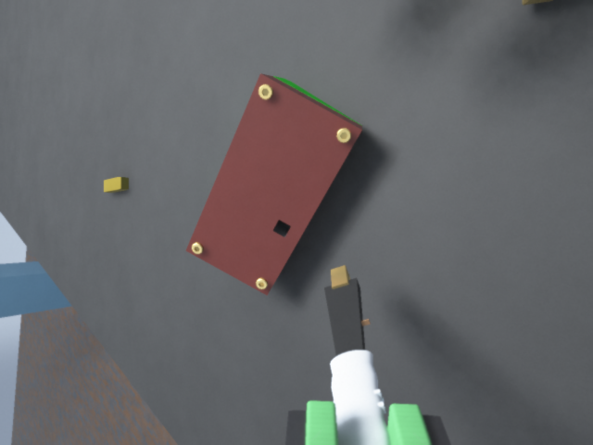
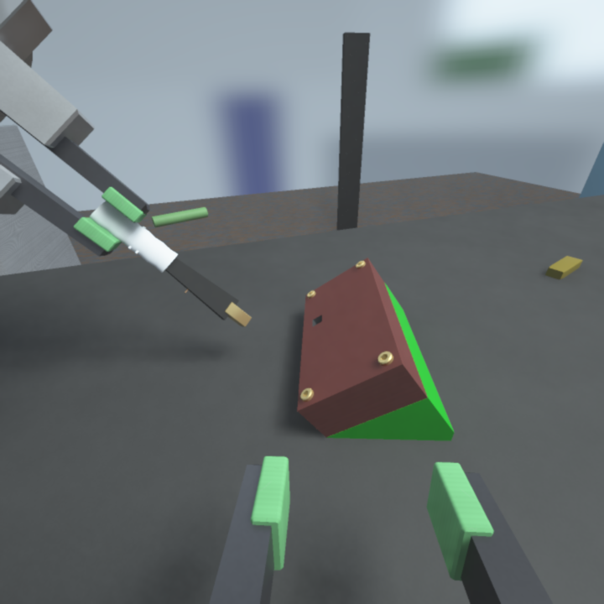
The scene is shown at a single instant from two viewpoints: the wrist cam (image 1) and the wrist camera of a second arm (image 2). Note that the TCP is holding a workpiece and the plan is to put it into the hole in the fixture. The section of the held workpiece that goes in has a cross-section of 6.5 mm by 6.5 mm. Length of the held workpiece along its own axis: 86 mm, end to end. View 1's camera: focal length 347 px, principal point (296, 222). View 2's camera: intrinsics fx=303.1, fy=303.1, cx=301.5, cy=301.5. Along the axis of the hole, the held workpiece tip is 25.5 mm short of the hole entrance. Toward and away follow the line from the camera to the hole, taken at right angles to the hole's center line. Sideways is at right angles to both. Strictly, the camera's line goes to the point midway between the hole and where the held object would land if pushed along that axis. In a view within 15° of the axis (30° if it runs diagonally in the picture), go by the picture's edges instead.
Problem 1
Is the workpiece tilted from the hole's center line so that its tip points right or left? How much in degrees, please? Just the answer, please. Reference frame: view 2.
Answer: right, 7°
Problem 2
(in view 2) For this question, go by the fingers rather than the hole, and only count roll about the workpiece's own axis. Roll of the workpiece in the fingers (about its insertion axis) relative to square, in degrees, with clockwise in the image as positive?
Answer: -20°
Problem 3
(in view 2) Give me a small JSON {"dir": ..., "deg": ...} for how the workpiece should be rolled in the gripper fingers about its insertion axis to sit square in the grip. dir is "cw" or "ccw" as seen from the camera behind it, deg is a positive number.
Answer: {"dir": "cw", "deg": 20}
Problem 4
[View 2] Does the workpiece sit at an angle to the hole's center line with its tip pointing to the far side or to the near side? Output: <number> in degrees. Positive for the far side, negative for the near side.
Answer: 0
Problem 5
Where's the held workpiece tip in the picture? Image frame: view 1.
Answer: (340, 273)
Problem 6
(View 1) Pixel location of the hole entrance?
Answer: (281, 228)
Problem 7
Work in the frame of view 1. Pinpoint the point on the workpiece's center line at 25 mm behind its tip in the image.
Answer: (344, 308)
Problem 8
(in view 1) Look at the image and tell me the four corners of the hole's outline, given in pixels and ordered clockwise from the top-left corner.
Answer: (278, 219), (291, 226), (284, 237), (272, 230)
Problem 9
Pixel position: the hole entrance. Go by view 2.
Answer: (317, 320)
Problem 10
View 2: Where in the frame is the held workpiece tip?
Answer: (246, 322)
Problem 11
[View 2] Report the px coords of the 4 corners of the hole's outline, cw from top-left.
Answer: (312, 319), (322, 314), (322, 321), (312, 327)
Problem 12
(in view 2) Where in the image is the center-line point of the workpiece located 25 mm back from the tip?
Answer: (210, 294)
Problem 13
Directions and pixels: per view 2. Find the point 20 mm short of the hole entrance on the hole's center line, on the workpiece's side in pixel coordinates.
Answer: (296, 296)
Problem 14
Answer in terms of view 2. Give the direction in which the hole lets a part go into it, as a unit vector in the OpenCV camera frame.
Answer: [0.59, 0.69, 0.41]
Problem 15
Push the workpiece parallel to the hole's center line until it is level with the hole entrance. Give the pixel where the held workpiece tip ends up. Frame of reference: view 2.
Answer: (275, 350)
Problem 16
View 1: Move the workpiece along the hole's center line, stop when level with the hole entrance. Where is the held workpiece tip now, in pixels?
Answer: (343, 248)
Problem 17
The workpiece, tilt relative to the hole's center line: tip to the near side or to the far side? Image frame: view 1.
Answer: far side
